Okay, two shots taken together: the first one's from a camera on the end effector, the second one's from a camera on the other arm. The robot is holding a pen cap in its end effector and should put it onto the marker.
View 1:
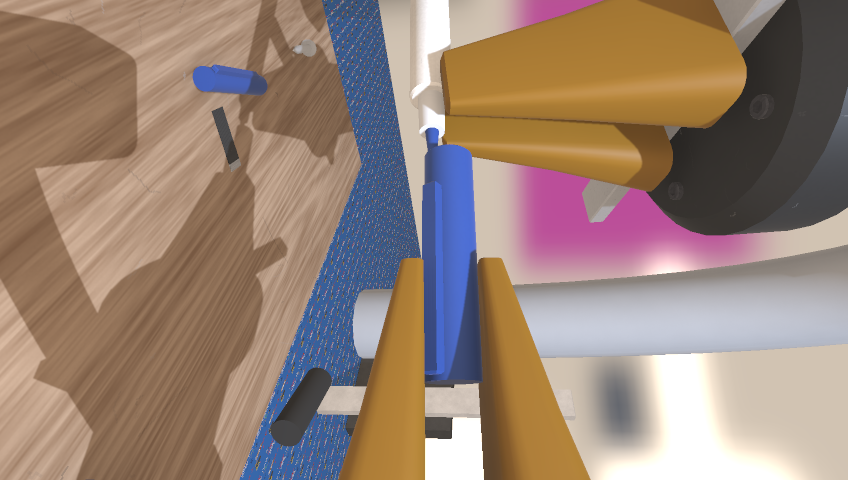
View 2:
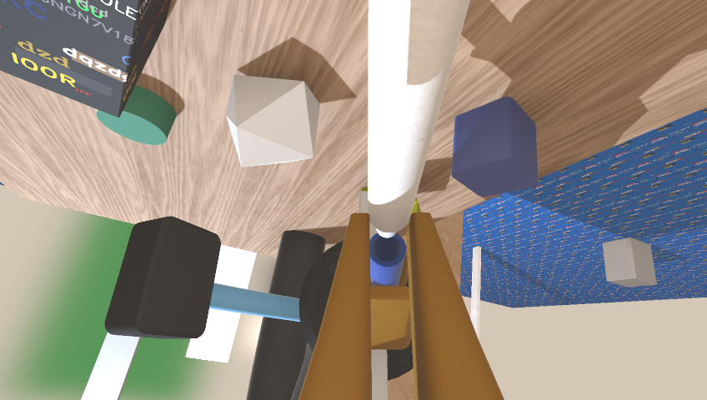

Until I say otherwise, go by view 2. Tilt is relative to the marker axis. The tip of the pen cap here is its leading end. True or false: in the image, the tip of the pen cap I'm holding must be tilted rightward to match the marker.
True
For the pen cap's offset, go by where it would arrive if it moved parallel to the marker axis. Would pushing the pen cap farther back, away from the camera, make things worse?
No
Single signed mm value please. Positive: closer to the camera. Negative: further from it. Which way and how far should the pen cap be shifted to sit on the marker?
-3.7
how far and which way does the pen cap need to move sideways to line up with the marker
0.9 mm left
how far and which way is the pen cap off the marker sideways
0.9 mm right
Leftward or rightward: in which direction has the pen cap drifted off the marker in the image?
Rightward
